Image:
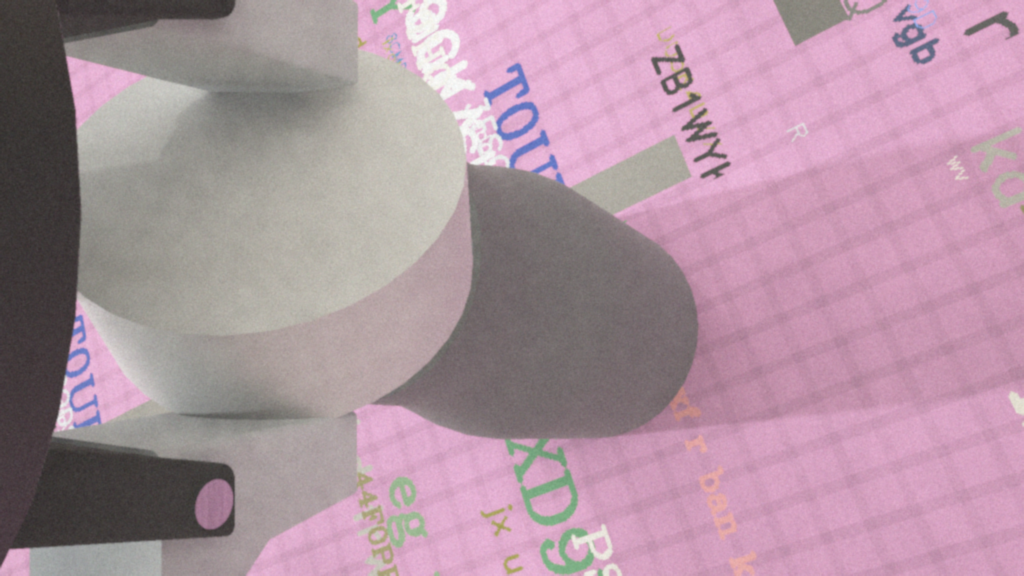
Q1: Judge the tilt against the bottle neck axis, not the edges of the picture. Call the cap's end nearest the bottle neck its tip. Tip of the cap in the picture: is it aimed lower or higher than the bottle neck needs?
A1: lower

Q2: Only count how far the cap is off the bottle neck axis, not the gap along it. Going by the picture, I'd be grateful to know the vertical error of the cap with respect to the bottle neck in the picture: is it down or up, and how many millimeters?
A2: Down, 3.7 mm

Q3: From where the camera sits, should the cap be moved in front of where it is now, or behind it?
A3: behind

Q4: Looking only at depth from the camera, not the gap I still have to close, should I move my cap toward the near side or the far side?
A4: Toward the far side.

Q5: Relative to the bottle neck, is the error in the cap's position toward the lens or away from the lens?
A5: Toward the lens

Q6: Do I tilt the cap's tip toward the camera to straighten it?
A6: Yes.

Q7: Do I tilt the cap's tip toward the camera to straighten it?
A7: Yes.

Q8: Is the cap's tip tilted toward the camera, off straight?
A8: No.
